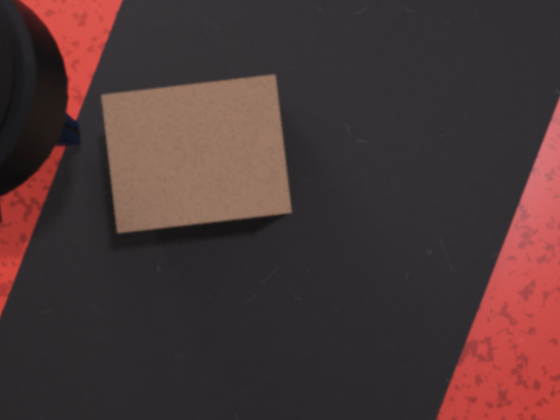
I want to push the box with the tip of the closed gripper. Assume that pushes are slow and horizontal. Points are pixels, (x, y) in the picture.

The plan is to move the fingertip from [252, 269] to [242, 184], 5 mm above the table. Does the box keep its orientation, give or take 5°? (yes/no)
no

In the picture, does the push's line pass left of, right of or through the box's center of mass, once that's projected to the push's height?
Right of it
